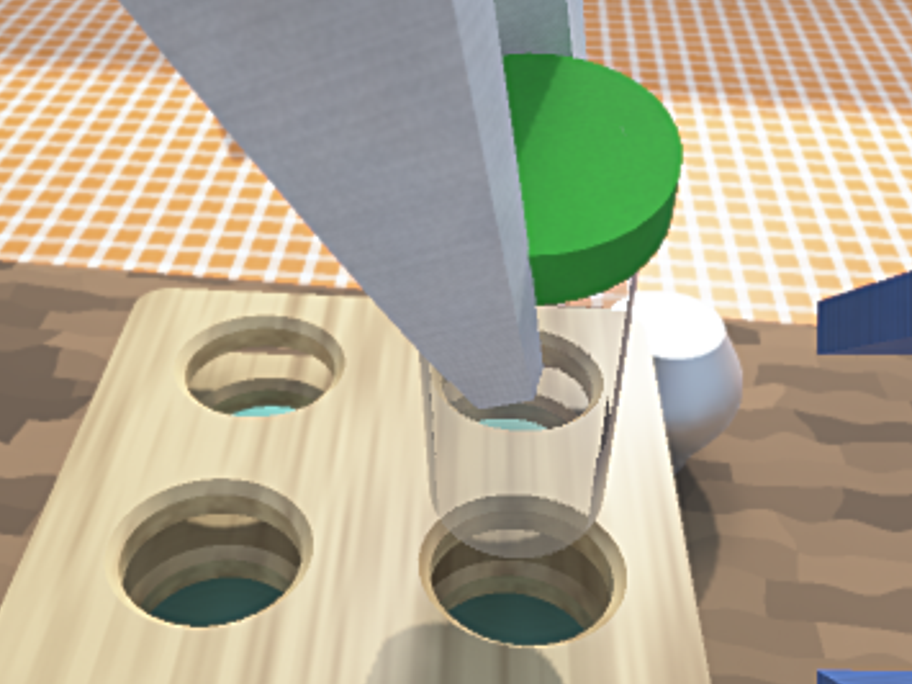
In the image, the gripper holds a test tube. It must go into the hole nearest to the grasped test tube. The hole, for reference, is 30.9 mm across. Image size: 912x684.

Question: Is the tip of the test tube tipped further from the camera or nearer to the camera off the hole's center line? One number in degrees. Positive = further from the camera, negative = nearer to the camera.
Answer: 15
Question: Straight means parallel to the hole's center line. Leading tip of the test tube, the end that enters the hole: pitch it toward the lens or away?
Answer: Toward the lens
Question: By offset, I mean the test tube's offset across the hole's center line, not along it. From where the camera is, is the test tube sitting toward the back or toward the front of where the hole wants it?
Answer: back
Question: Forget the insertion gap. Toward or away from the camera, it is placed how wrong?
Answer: Too far away from the camera
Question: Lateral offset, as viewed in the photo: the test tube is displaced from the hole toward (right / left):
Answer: Left
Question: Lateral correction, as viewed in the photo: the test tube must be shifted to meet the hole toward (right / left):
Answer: Right
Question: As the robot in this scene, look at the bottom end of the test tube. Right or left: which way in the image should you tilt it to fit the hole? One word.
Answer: left
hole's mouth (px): [522, 565]
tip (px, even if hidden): [516, 484]
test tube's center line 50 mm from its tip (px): [524, 268]
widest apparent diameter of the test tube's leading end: 158 px
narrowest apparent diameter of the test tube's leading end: 131 px
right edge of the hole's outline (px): [615, 577]
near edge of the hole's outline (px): [514, 636]
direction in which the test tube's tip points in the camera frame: [0.06, 0.59, 0.80]
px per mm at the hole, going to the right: 6.0
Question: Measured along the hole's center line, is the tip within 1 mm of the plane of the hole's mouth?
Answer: no
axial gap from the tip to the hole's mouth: 15.1 mm
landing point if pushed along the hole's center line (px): [509, 550]
